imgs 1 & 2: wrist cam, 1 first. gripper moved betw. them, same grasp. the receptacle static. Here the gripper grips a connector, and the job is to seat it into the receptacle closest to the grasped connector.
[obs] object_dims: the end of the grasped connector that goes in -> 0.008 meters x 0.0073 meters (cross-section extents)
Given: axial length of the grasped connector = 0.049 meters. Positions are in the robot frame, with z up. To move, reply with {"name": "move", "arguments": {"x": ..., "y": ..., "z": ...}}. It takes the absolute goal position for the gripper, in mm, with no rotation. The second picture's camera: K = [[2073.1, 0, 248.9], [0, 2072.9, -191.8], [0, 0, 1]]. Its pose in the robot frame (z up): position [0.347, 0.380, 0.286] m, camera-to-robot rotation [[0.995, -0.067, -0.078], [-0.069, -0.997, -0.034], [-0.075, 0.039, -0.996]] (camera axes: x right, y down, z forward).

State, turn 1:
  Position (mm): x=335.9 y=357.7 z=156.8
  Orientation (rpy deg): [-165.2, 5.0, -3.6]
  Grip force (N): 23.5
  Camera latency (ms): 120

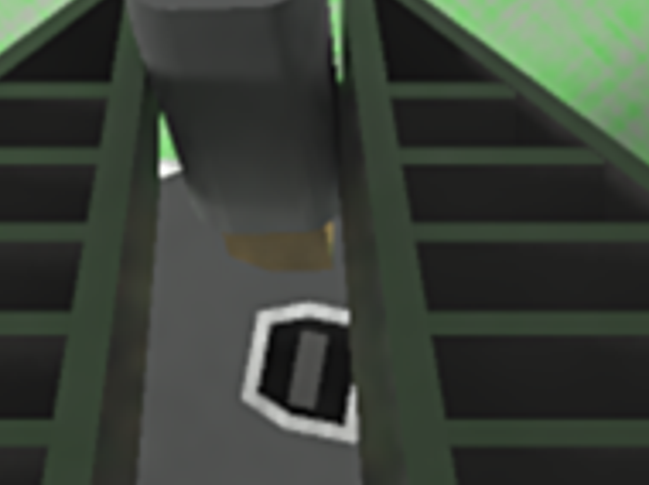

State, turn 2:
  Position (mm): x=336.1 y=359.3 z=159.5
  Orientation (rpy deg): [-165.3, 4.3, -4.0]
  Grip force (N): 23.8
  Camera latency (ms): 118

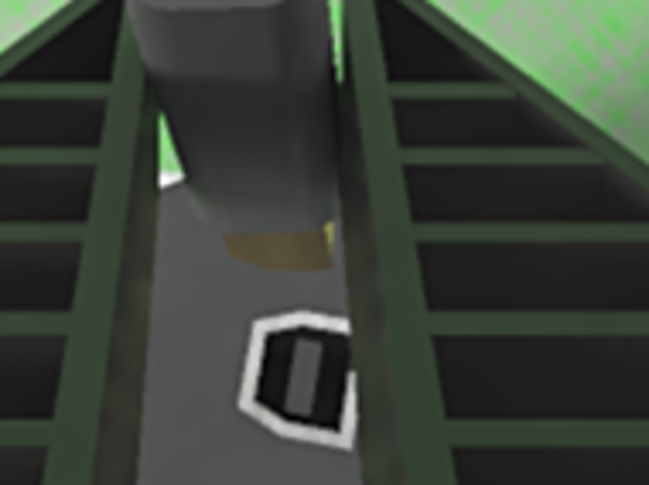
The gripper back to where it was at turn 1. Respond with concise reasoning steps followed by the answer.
Now at x=336.1 y=359.3 z=159.5
Move by x=-0.2 y=-1.6 z=-2.7
x: 336.1 - 0.2 = 335.9
y: 359.3 - 1.6 = 357.7
z: 159.5 - 2.7 = 156.8
So: {"name": "move", "arguments": {"x": 335.9, "y": 357.7, "z": 156.8}}
